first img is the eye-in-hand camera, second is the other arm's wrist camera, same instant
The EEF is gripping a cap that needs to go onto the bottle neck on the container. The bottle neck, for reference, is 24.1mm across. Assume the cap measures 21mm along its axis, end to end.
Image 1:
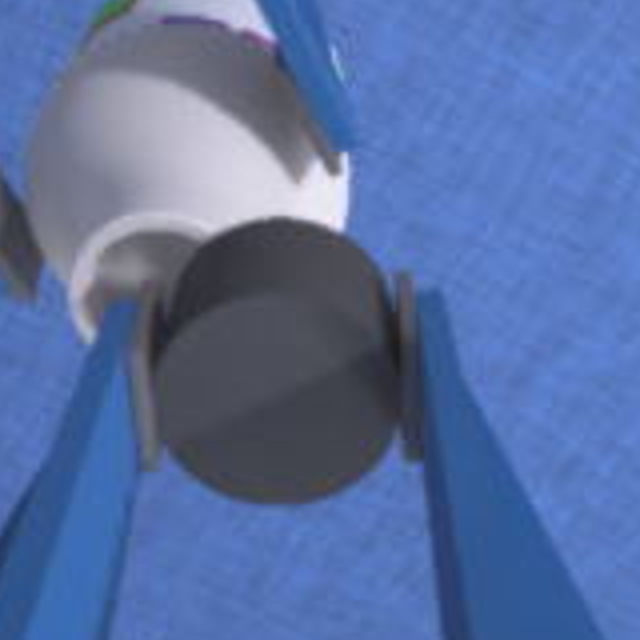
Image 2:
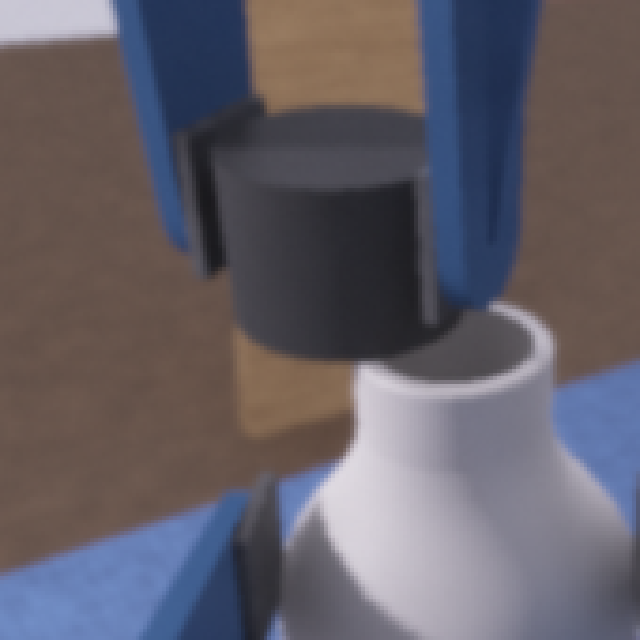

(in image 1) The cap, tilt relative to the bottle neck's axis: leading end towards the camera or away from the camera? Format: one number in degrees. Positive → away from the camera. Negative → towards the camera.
0
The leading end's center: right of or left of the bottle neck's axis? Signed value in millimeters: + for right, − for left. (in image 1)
15.7
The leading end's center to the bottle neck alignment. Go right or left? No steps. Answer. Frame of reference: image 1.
Left
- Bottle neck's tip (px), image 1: (160, 299)
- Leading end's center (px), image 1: (282, 316)
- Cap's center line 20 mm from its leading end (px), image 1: (277, 399)
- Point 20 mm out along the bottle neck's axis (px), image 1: (141, 380)
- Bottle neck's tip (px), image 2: (453, 343)
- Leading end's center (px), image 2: (352, 308)
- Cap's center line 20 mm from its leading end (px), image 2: (339, 153)
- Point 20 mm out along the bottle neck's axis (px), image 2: (447, 184)
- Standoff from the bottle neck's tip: 0.2 mm
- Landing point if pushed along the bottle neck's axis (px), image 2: (352, 309)
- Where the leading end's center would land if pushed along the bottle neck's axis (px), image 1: (282, 316)
